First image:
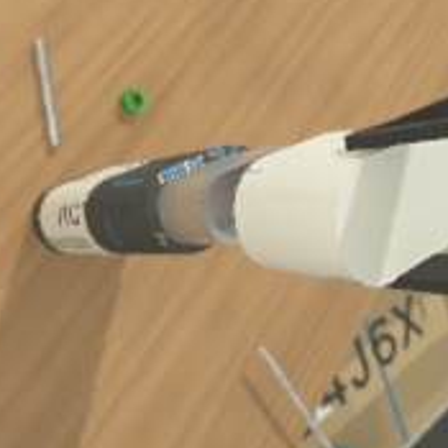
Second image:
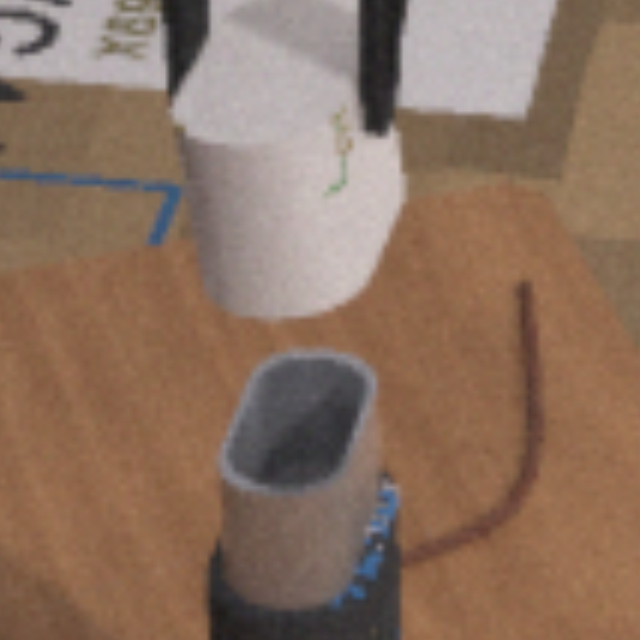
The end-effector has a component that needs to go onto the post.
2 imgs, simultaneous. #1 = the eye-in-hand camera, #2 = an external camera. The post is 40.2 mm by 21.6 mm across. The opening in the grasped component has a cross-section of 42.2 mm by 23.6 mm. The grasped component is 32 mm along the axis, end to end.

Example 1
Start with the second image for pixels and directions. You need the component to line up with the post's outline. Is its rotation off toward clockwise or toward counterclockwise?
It's off toward clockwise.
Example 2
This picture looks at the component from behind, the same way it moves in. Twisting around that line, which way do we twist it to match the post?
Counterclockwise.
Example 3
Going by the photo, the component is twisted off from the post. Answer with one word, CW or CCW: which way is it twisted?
CW
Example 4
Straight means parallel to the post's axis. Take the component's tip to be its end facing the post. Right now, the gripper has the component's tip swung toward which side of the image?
Right
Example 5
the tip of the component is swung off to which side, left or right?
right
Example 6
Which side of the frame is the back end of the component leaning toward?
Left
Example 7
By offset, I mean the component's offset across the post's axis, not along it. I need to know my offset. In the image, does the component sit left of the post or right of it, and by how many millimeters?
Right of it, 2 mm
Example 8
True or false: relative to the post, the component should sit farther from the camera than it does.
False
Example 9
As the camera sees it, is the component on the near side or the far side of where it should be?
the far side
